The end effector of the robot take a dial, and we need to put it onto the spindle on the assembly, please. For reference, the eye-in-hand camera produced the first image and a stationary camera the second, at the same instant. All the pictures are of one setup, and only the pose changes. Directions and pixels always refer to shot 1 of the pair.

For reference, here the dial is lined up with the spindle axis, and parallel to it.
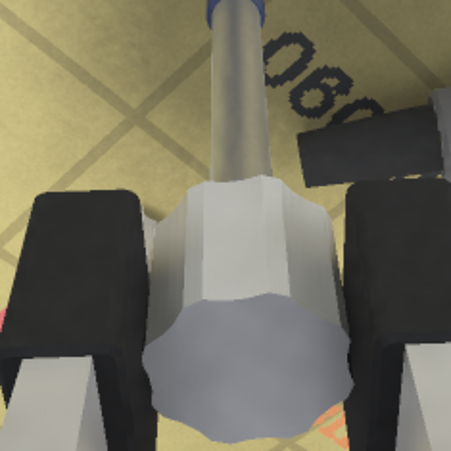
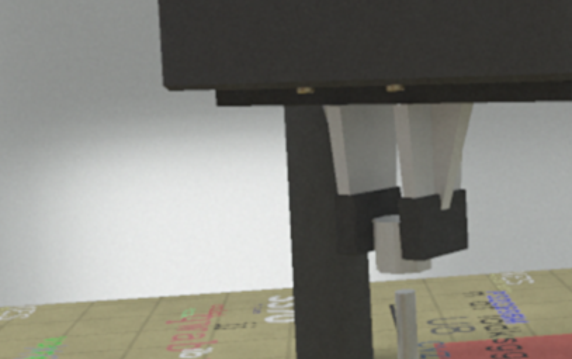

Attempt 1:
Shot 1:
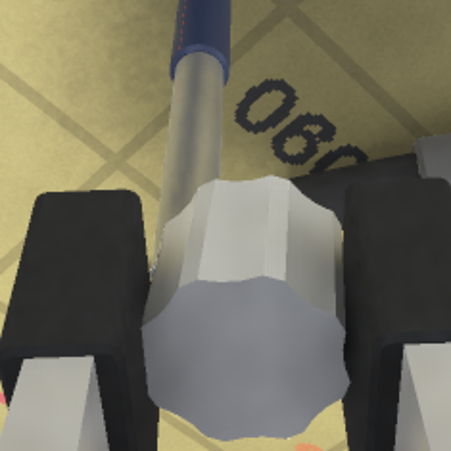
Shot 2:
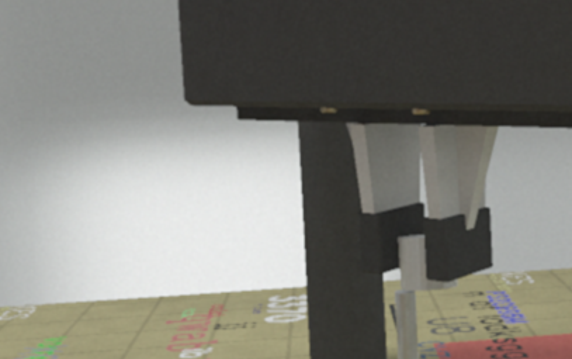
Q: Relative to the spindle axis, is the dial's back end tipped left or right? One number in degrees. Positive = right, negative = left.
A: -4

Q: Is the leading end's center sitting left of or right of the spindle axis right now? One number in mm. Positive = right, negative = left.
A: 6
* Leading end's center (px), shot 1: (254, 253)
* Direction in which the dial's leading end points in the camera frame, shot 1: [0.06, -0.50, 0.87]

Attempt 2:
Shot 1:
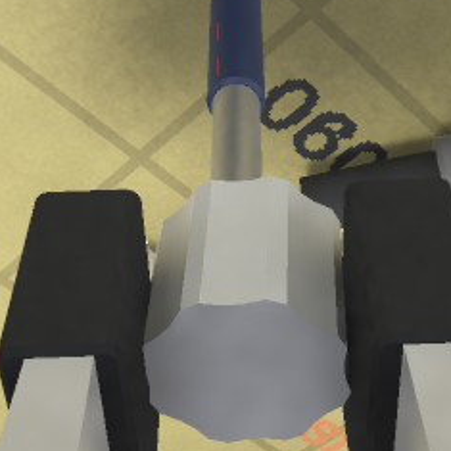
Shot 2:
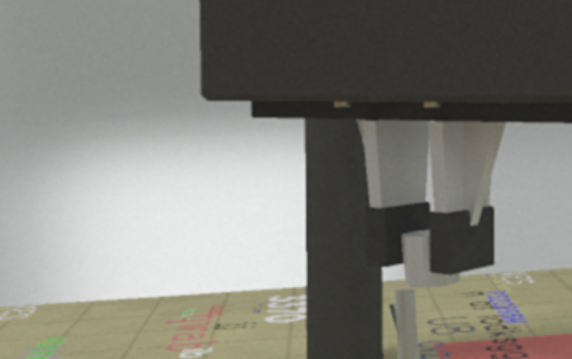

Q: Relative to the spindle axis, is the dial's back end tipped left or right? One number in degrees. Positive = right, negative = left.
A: -3

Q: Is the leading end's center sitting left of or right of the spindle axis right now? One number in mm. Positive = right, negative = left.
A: 2
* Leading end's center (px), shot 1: (252, 246)
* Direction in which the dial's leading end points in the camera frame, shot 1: [0.04, -0.61, 0.79]

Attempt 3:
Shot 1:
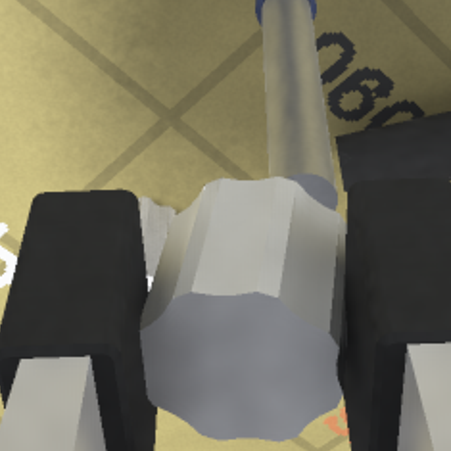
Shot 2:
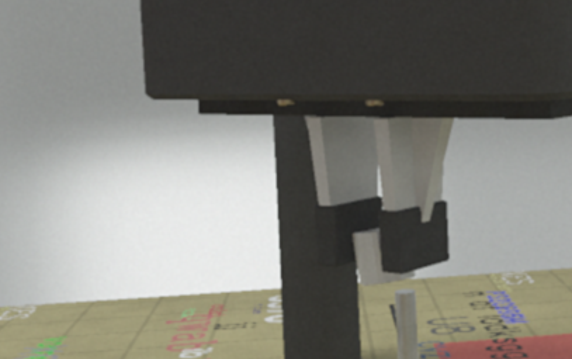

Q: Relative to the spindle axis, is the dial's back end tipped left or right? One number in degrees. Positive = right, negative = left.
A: -8

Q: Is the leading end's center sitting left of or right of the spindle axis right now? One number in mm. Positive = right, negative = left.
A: -4
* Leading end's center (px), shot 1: (260, 249)
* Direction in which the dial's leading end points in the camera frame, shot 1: [0.13, -0.57, 0.81]
